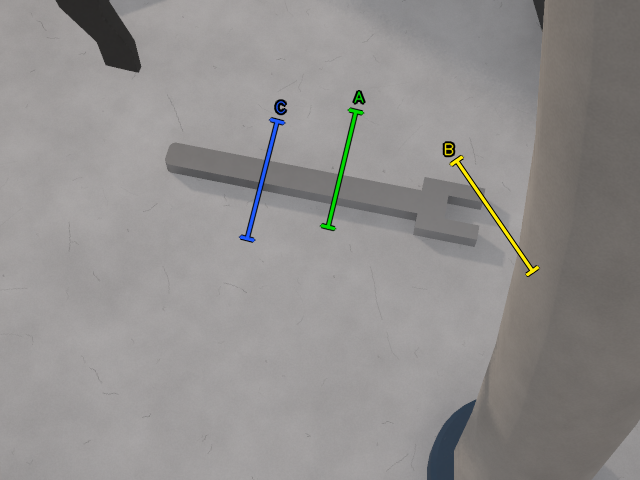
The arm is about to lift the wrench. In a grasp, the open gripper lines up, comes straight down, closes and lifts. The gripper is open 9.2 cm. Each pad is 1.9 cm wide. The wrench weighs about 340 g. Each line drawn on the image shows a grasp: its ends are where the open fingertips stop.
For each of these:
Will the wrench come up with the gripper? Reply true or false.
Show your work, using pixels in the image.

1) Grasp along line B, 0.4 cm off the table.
Open fingertips: (456, 160) and (532, 271)
Way in: clear.
The fingers overlap it by 0.6 cm from their tips.
They meet a corner or a slope.
That's too steep for friction to hold.
Answer: false
